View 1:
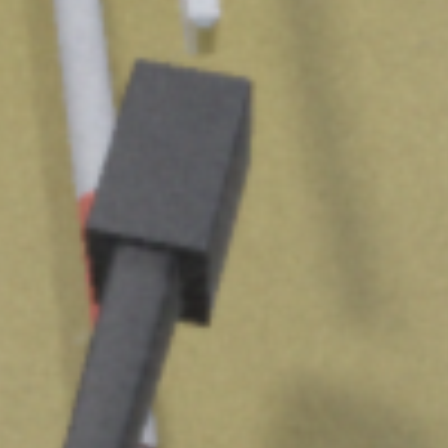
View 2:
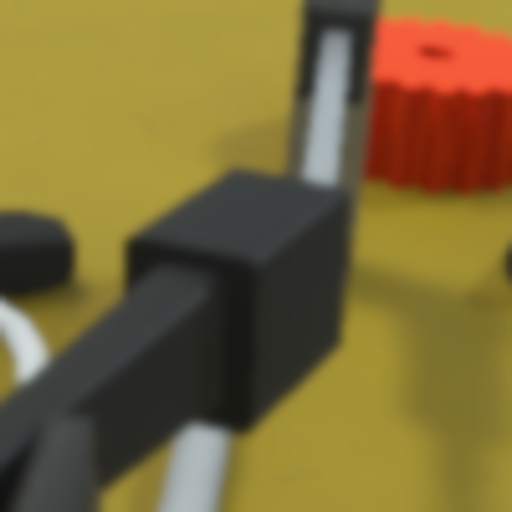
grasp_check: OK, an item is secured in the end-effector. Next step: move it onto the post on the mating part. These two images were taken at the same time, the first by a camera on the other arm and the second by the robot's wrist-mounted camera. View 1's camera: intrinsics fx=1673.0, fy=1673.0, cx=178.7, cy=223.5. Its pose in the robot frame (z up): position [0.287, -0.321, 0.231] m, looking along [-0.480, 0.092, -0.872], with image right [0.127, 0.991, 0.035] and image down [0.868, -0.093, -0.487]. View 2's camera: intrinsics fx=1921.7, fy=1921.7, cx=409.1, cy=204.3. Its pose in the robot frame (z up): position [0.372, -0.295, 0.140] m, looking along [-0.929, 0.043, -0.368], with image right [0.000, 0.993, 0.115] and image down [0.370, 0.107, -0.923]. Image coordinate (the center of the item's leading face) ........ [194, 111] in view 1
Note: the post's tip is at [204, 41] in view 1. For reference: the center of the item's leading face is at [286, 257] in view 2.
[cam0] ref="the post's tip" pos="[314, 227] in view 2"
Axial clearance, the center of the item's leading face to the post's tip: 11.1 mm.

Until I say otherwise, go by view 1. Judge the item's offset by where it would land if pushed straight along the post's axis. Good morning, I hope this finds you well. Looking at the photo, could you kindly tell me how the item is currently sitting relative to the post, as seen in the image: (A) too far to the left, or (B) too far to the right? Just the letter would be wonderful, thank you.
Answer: A
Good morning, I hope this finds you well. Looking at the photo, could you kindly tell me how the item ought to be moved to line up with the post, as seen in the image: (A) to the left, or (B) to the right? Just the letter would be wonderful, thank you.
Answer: B
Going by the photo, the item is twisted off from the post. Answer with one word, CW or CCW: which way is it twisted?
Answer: CCW
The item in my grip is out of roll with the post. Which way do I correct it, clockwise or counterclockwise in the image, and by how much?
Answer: Clockwise, by 4°.
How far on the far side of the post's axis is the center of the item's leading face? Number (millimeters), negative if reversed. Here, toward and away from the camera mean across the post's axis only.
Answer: -0.9
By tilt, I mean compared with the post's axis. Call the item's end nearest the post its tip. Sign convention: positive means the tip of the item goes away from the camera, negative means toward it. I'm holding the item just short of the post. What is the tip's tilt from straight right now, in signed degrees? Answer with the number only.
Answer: 3
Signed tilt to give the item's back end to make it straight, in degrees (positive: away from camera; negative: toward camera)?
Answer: +3°
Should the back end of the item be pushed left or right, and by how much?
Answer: Right, 20°
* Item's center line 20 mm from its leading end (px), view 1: [157, 246]
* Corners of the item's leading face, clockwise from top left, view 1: [133, 55], [253, 77], [251, 164], [141, 143]
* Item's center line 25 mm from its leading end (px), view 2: [186, 338]
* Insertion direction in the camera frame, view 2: [0.00, -0.37, 0.93]
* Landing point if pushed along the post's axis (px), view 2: [292, 220]
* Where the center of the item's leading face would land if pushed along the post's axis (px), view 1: [183, 40]
